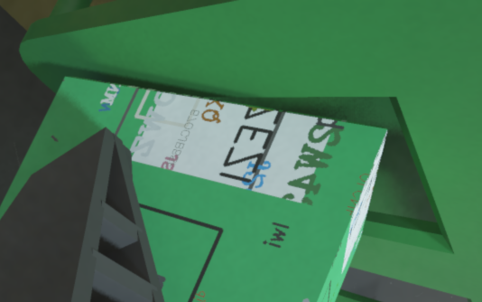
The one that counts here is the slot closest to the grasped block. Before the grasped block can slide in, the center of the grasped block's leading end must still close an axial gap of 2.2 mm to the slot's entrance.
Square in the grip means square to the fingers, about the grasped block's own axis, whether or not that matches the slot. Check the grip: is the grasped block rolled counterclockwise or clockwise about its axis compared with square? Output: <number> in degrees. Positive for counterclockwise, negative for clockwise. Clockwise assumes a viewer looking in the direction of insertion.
-19.4

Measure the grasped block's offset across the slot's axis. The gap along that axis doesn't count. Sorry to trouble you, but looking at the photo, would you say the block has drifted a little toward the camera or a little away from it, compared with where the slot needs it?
toward

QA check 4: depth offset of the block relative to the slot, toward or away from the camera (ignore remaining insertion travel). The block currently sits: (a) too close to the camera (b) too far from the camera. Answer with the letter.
a

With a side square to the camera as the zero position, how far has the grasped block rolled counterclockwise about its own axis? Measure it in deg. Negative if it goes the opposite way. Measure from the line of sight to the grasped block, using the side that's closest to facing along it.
20.9

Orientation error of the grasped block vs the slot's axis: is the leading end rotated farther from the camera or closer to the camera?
farther

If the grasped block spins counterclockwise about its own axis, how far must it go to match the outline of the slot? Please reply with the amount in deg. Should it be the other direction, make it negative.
19.3

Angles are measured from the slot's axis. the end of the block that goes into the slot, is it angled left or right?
left

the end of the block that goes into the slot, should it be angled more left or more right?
right
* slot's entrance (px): x=260, y=170
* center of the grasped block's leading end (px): x=221, y=158
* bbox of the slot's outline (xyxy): [107, 104, 437, 245]
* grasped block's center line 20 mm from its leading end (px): x=169, y=274
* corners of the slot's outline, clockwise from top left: x=107, y=104, x=379, y=109, x=437, y=245, x=205, y=198
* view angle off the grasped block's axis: 66.0°
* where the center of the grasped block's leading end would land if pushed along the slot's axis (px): x=228, y=145
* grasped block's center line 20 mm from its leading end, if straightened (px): x=163, y=272
